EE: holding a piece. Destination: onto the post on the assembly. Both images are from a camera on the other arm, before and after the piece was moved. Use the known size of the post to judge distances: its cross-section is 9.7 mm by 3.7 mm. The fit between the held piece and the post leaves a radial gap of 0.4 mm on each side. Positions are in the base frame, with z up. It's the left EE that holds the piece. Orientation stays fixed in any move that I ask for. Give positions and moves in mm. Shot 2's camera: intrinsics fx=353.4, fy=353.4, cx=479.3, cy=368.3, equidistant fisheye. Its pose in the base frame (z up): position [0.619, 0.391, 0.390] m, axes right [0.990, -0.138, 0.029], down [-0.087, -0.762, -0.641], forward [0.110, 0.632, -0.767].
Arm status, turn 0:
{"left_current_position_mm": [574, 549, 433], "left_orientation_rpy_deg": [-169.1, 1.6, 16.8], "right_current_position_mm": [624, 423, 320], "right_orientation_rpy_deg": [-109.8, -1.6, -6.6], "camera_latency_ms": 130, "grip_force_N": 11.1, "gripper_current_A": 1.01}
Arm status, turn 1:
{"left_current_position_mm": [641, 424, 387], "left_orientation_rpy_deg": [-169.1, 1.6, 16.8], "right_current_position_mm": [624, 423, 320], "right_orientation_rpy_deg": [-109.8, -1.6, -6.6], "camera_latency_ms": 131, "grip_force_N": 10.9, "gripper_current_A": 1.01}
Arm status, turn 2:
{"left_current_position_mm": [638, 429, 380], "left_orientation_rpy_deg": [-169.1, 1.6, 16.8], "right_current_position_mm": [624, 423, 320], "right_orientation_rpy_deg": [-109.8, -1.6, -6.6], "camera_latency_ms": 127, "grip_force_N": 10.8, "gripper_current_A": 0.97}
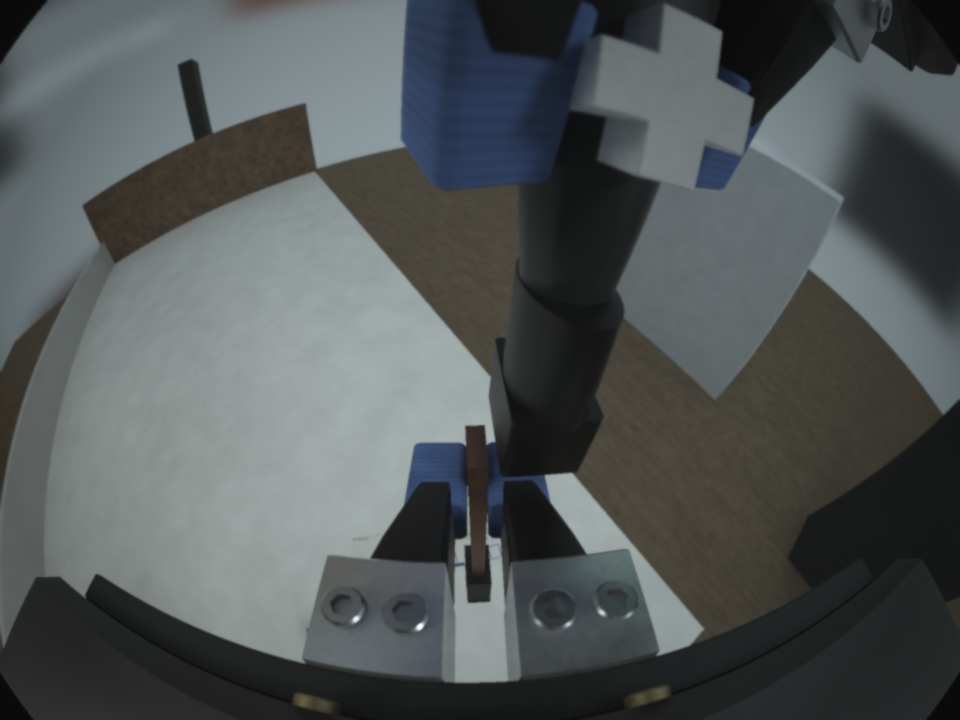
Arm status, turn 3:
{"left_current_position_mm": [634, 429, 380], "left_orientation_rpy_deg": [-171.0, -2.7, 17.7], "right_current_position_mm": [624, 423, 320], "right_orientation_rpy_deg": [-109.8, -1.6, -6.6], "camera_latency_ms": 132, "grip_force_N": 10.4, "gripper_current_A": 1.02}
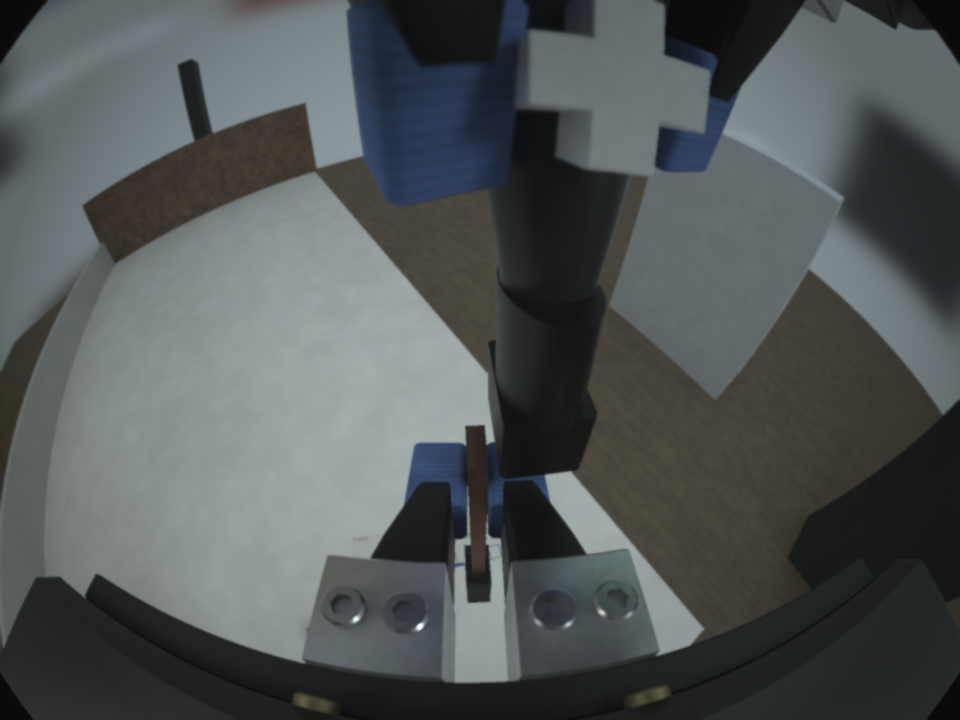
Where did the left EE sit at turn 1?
[641, 424, 387]
